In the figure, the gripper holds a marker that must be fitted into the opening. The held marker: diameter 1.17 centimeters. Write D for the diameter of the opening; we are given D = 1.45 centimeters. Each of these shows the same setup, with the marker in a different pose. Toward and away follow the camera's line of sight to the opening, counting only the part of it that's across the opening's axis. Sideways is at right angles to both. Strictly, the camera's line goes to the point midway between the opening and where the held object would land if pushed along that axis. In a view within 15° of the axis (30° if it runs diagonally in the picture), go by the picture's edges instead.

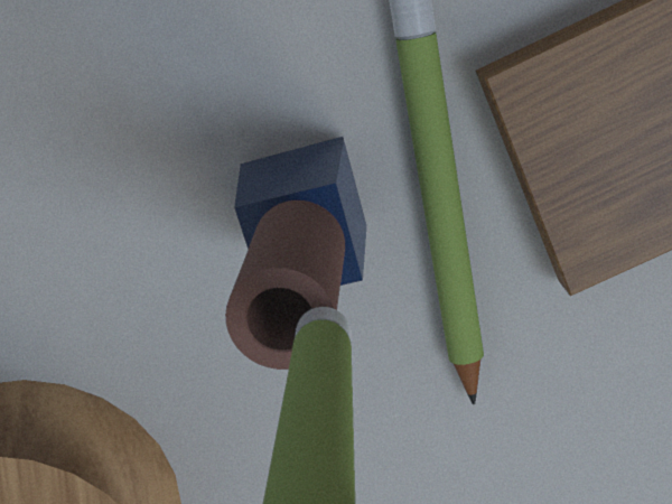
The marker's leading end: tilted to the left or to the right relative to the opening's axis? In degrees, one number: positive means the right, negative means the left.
0
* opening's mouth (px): [280, 319]
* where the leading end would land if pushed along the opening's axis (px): [324, 328]
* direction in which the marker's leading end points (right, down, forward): [-0.06, -0.29, 0.95]

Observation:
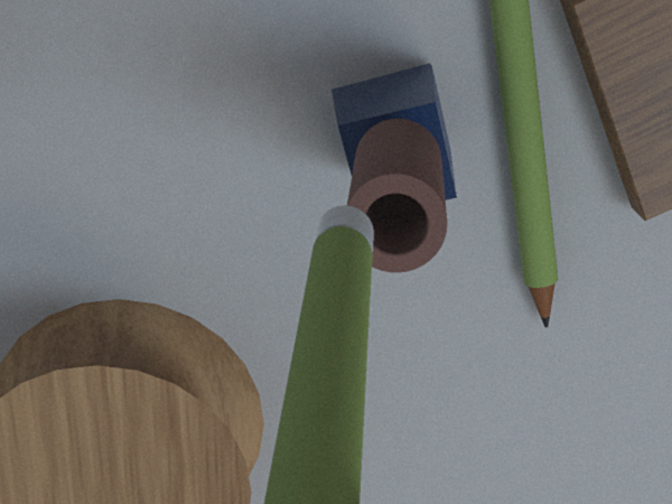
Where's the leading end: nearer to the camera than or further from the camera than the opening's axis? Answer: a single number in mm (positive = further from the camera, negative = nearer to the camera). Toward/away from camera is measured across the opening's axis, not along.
-5
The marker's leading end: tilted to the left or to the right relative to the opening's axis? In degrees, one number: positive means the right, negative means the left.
-1
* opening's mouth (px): [395, 224]
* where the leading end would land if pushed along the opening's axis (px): [350, 196]
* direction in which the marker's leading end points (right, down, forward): [-0.01, -0.49, 0.87]

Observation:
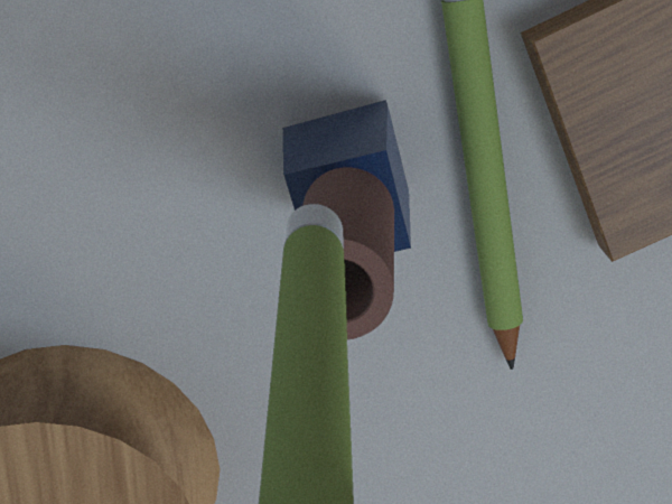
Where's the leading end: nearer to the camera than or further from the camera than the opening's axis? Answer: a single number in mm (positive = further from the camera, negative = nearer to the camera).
-14
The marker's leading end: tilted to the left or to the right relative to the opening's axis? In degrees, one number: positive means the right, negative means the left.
-3
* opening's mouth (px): [339, 291]
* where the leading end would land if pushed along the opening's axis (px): [315, 224]
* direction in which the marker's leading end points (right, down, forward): [-0.07, -0.49, 0.87]

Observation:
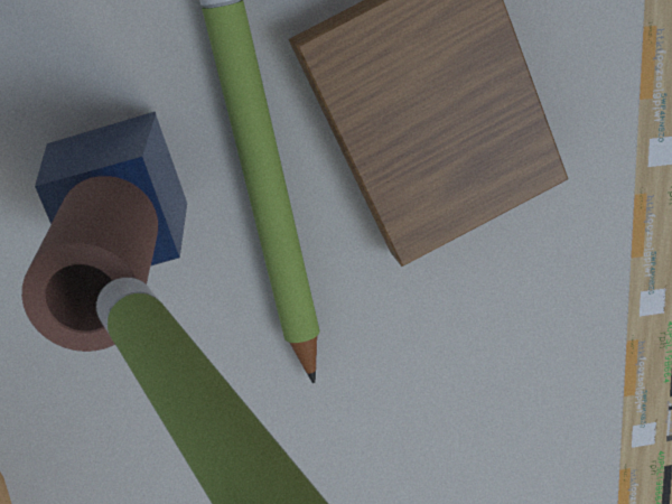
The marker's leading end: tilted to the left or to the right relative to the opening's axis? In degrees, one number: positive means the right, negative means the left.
-13
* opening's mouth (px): [82, 298]
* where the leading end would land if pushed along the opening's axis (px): [126, 299]
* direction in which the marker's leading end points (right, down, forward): [-0.42, -0.34, 0.84]

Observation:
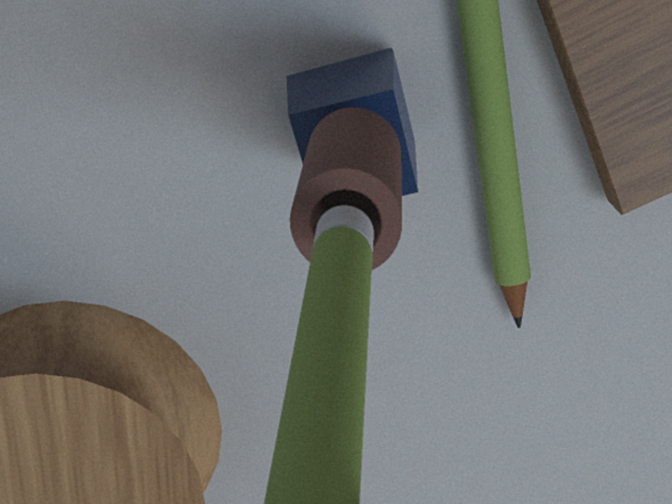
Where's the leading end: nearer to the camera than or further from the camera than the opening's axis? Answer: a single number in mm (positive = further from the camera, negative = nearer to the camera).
0
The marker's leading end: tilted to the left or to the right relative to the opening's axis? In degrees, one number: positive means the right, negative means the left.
0
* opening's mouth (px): [346, 223]
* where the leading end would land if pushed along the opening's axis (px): [346, 223]
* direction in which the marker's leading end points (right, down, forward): [-0.01, -0.49, 0.87]

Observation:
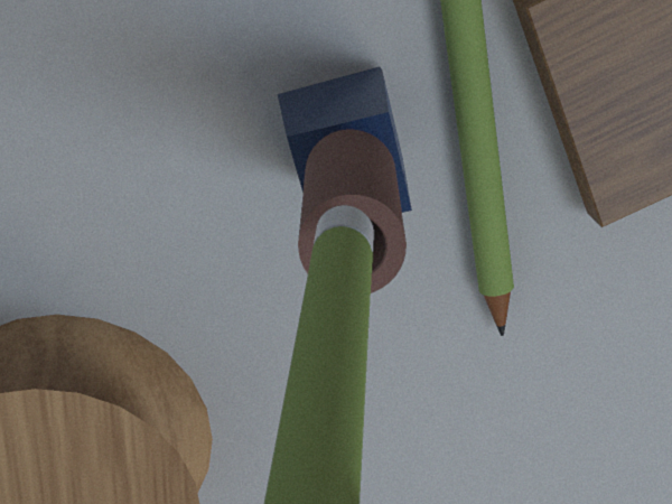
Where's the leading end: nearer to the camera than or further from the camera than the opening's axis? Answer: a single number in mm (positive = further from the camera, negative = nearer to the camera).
-7
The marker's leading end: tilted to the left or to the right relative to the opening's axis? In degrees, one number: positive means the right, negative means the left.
3
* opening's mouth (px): [352, 246]
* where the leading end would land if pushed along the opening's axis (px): [345, 214]
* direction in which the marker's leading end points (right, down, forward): [-0.01, -0.49, 0.87]

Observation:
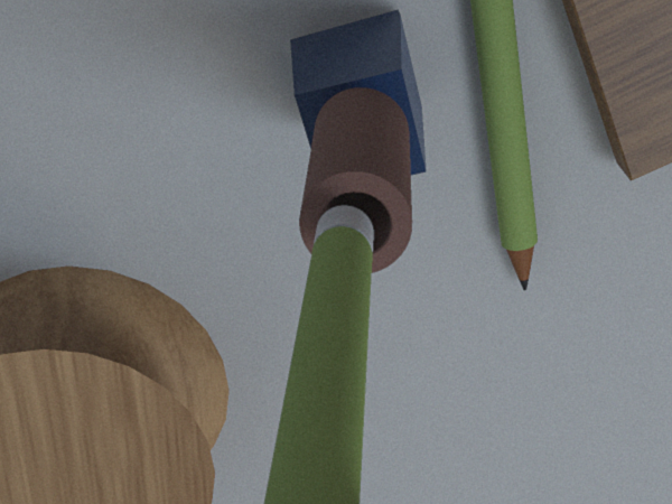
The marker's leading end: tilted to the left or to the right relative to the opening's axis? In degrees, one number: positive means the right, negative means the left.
1
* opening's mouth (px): [355, 225]
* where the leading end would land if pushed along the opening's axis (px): [345, 224]
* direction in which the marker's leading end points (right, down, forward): [-0.01, -0.49, 0.87]

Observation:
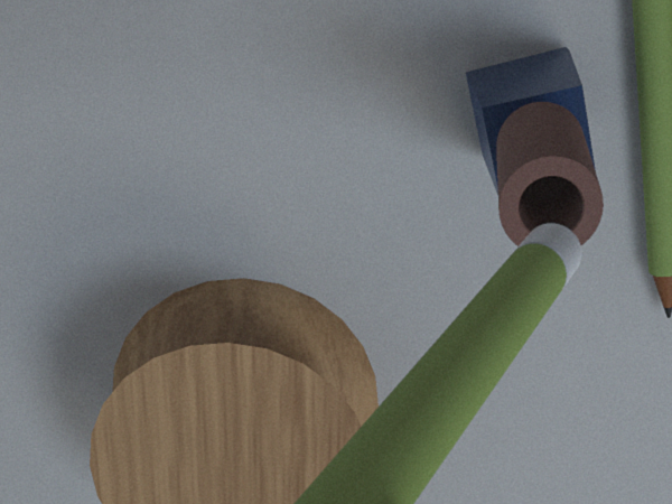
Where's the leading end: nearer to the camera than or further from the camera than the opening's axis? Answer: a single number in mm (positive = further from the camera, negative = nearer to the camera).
-2
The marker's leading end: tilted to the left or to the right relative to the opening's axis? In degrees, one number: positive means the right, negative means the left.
17
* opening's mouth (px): [550, 207]
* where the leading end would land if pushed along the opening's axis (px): [546, 200]
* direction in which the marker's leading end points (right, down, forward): [0.37, -0.44, 0.81]
